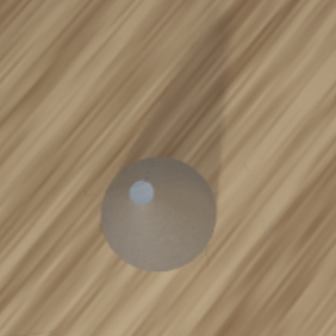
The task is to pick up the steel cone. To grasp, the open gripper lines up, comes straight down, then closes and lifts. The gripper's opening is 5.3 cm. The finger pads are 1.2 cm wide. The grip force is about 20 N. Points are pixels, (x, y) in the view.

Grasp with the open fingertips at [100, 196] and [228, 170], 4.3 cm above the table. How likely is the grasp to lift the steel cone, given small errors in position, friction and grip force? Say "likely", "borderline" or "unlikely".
borderline
